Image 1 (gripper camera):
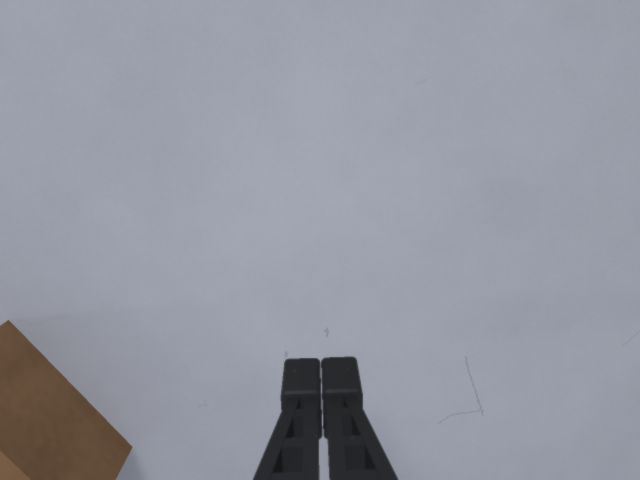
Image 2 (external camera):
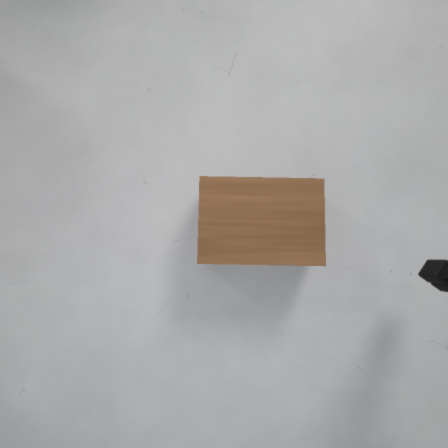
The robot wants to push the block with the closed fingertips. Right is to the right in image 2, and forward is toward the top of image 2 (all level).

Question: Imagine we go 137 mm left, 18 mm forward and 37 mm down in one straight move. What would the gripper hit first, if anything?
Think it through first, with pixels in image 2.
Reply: Path of the gripper's tip: (434, 275) to (215, 247)
Height above the table: 27 mm to -10 mm
After 63 mm, a finger hits the block at (313, 260).
Answer: The block
